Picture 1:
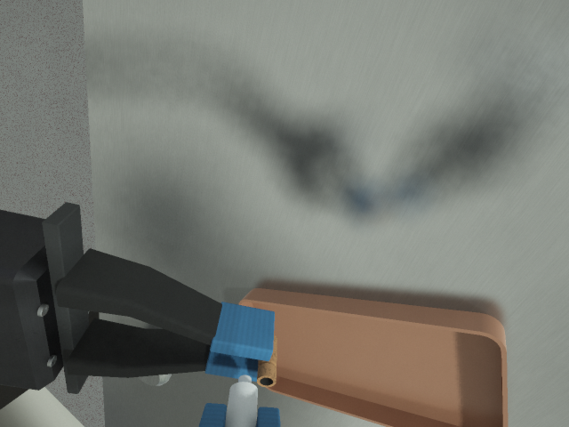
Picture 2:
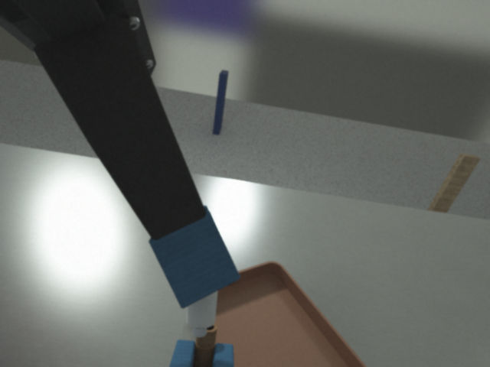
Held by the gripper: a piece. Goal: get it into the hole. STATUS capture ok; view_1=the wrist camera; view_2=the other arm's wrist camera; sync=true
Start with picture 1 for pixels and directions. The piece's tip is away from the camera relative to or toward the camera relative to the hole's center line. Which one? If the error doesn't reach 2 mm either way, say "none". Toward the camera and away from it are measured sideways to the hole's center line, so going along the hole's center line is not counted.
Toward

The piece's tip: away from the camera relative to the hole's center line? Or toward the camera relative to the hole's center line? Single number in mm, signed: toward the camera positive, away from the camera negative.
+5

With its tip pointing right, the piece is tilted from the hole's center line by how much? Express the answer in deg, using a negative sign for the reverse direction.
-1

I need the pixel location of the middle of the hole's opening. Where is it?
(266, 381)

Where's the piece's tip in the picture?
(245, 378)

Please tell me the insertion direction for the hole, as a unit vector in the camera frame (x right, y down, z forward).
[0.00, -0.52, 0.86]

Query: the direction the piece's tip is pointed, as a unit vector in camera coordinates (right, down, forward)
[-0.01, -0.49, 0.87]

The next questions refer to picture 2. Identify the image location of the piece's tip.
(199, 333)

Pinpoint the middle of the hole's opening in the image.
(207, 326)

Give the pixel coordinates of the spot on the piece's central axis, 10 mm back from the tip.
(201, 309)

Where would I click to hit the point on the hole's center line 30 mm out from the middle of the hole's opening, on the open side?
(216, 260)

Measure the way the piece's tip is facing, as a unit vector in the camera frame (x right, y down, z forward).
[-0.09, 1.00, -0.01]

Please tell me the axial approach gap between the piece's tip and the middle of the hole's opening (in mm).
2 mm

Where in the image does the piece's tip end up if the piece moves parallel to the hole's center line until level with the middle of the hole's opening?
(198, 338)

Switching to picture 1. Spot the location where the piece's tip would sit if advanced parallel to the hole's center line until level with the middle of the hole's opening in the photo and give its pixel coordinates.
(245, 374)

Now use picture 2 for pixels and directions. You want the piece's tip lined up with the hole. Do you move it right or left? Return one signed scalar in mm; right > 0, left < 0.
+3

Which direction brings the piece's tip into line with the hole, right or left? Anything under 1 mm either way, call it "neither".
Right
